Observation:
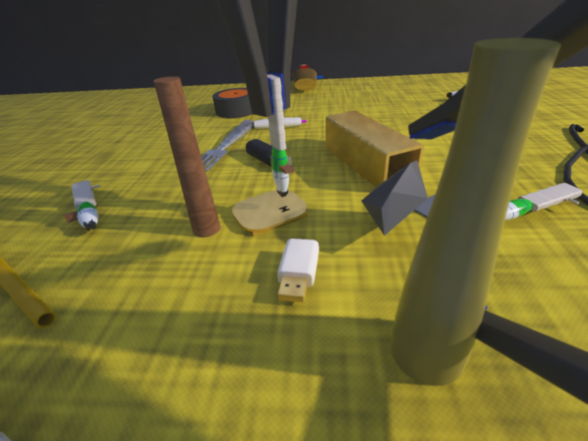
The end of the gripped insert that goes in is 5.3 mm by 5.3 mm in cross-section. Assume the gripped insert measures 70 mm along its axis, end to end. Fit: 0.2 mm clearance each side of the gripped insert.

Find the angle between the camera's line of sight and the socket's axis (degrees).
57

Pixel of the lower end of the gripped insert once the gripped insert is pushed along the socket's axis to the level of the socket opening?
x=284, y=208

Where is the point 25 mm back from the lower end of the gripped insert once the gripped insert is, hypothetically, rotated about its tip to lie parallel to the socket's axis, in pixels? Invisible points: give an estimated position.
x=279, y=159

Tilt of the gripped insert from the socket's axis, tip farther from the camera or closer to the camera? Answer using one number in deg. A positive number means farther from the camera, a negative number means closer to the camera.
0

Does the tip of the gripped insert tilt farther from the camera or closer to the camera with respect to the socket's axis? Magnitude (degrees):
0°

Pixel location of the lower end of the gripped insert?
x=282, y=195

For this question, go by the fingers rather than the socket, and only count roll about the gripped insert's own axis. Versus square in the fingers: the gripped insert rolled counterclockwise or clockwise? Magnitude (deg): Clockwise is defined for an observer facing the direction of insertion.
Unclear from this view: probably between 28° clockwise and 23° counterclockwise. I'd look again from closer, or from another side.

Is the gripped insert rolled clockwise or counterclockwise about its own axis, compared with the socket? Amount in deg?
Can't tell exactly from this view: probably between 14° clockwise and 38° counterclockwise. I'd look again from closer, or from another side.

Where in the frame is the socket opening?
x=284, y=209

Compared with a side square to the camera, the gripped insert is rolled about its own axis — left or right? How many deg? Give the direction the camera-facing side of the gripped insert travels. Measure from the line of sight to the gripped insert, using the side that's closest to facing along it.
Can't tell exactly from this view: somewhere between 9° left and 43° right. I'd look again from closer, or from another side.

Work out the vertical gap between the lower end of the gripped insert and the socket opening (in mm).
10

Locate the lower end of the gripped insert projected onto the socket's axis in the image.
x=283, y=196
